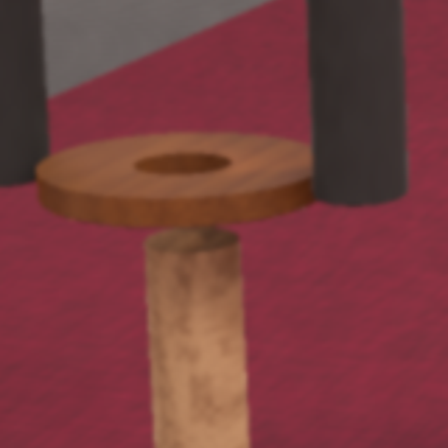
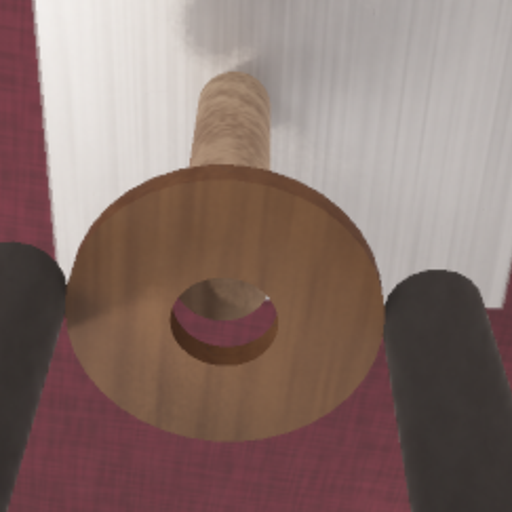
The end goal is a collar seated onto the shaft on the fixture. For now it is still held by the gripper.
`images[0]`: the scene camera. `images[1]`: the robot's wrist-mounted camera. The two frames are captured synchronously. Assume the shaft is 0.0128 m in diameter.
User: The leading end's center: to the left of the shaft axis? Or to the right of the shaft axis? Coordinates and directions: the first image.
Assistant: Left
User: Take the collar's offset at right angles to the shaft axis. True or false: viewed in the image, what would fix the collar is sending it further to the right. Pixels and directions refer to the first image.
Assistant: True
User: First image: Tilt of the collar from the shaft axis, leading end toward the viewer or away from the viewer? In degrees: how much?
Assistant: Toward, 1.4°
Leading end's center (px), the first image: (183, 193)
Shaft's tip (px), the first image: (192, 239)
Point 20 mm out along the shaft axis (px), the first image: (185, 95)
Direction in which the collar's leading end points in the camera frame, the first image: [0.01, 0.98, 0.19]
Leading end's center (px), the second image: (225, 304)
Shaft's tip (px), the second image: (221, 280)
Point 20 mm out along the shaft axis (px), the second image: (215, 371)
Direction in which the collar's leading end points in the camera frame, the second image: [0.04, -0.61, 0.79]
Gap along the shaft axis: 6.6 mm
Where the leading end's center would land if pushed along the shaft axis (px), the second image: (227, 276)
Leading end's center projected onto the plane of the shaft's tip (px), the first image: (186, 240)
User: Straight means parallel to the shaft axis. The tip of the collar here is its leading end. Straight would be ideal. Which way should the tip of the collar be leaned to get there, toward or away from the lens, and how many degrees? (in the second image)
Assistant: Away from the lens, 1.7°
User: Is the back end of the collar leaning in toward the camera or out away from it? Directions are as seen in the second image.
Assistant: away
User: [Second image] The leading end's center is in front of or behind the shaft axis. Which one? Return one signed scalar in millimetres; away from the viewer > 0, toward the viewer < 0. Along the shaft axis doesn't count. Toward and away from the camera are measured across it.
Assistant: -0.6
